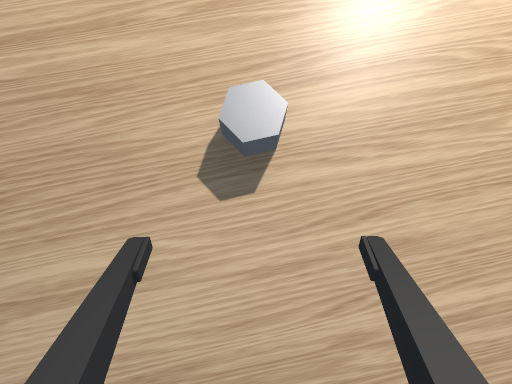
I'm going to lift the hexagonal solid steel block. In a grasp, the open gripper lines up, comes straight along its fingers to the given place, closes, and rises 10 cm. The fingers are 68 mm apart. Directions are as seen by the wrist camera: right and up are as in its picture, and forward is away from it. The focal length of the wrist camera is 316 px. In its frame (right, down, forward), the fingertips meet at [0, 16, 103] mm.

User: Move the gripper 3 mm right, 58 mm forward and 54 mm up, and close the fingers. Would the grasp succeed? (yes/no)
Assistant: yes

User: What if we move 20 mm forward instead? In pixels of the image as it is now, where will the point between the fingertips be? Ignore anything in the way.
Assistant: [255, 233]

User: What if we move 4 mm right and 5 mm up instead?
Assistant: [267, 224]

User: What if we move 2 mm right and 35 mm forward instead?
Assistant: [261, 228]

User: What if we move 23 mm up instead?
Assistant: [255, 172]

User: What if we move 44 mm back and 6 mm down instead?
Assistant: [255, 309]

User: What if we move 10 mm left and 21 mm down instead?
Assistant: [225, 305]

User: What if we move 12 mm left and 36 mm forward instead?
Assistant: [229, 228]
